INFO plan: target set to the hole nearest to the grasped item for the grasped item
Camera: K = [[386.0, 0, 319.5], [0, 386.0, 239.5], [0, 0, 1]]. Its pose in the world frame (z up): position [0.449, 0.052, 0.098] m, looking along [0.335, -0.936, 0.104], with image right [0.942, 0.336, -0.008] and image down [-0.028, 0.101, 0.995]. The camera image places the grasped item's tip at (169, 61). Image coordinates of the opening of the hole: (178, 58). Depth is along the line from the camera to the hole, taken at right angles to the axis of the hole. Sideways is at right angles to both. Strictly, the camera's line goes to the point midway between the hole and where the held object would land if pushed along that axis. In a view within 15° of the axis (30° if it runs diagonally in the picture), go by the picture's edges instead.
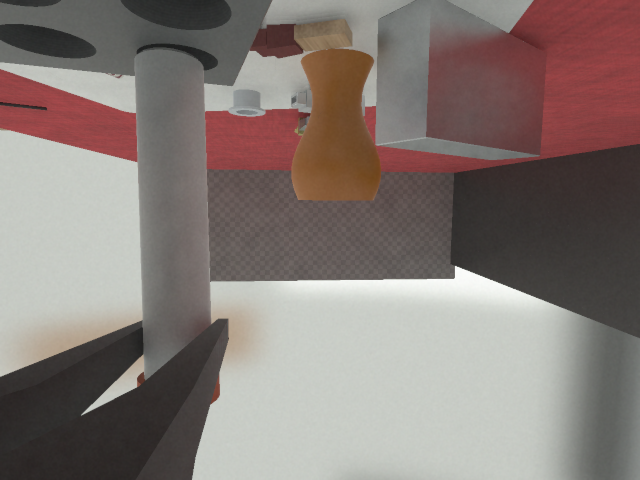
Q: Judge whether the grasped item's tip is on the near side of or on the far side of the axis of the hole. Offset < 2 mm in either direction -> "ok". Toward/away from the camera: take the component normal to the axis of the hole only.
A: ok

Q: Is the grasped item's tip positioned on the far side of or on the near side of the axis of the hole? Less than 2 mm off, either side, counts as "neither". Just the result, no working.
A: neither
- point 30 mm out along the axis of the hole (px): (181, 168)

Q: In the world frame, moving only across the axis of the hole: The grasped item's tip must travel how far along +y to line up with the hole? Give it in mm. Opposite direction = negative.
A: -1.0
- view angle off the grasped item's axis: 66°
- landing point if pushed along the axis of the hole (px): (169, 56)

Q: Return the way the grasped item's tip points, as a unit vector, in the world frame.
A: [0.00, -0.11, -0.99]
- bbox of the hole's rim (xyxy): [136, 43, 218, 71]

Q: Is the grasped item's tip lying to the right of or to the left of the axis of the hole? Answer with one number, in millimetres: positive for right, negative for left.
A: -2.3

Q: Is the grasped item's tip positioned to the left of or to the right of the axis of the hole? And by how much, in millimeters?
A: left, 2.3 mm
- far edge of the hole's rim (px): (178, 70)
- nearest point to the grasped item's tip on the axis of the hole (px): (178, 63)

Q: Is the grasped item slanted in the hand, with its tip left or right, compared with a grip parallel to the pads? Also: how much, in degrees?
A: left, 2°

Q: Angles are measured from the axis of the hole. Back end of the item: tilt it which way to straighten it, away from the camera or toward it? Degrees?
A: Away from the camera, 6°

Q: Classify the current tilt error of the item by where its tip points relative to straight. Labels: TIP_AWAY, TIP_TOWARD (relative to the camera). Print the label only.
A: TIP_AWAY
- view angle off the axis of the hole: 72°

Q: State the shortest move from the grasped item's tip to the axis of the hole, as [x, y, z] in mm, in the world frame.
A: [2.3, -1.0, 0.0]
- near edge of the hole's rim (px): (178, 44)
